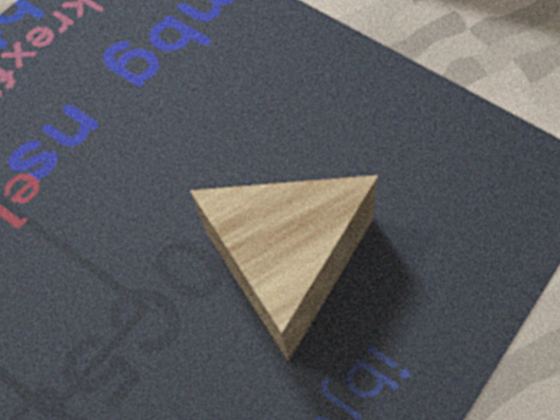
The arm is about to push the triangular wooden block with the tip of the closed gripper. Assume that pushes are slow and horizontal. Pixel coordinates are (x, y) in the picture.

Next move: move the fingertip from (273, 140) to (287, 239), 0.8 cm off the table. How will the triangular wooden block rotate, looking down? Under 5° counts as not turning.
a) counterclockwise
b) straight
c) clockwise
b
